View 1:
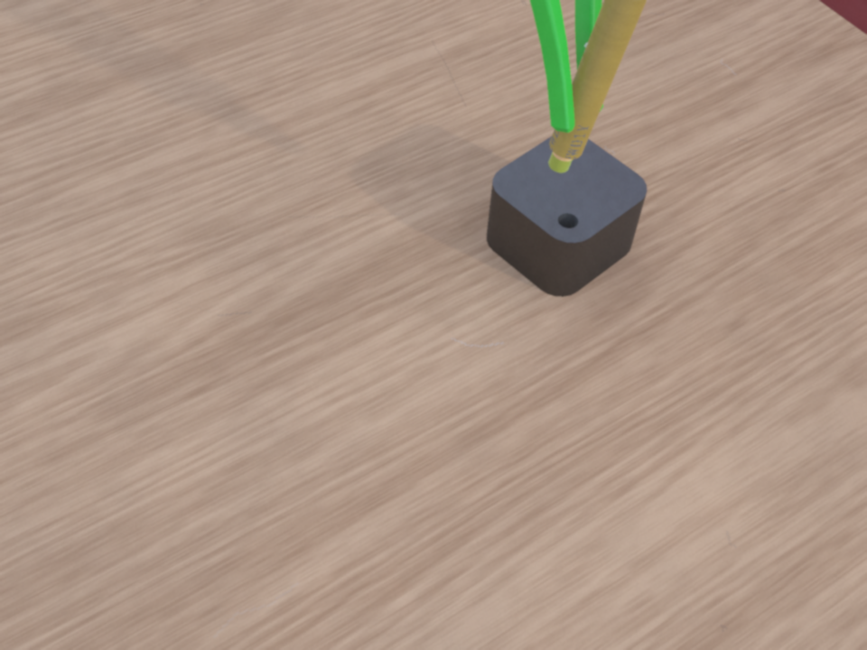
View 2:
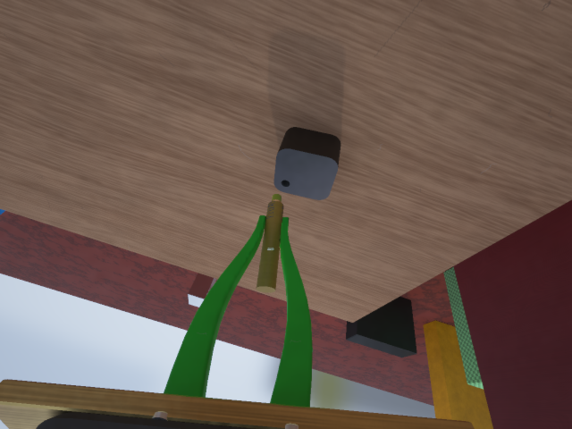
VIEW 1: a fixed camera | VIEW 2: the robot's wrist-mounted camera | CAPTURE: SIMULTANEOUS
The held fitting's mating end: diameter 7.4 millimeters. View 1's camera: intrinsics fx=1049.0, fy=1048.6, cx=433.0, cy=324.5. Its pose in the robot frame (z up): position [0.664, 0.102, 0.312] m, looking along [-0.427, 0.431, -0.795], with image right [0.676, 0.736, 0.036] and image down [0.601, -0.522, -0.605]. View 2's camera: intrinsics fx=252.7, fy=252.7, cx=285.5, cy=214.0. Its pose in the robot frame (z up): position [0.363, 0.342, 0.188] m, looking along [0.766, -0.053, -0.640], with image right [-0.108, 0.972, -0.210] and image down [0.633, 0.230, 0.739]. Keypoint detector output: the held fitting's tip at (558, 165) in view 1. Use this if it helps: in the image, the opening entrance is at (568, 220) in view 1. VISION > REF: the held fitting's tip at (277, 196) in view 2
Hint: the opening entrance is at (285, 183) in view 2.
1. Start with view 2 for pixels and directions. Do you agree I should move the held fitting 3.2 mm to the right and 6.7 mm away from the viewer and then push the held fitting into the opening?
Not yet. Tilt the held fitting's tail end 9° to the left and 4° toward the viewer, pivoting on its tip. Then make that move, and slide it straight in.
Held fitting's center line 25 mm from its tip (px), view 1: (580, 110)
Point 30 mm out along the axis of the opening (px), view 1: (580, 161)
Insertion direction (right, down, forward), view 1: [-0.04, 0.61, 0.80]
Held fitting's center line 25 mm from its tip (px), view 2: (273, 224)
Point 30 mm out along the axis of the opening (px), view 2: (277, 209)
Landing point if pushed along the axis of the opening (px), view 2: (283, 176)
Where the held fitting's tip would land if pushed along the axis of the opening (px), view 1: (549, 212)

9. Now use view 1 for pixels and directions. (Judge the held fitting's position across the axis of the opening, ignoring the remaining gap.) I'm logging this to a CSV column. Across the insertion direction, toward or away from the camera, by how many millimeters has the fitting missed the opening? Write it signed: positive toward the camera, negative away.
-2.3
